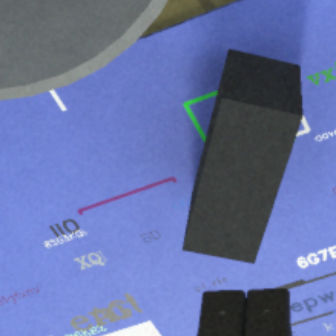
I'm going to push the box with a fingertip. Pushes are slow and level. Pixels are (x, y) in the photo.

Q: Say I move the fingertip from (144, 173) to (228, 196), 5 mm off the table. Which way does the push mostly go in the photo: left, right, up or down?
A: right

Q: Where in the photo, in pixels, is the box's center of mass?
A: (241, 157)

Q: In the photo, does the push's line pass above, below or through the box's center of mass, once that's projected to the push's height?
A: Below it

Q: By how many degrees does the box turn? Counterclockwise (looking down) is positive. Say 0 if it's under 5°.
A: 39
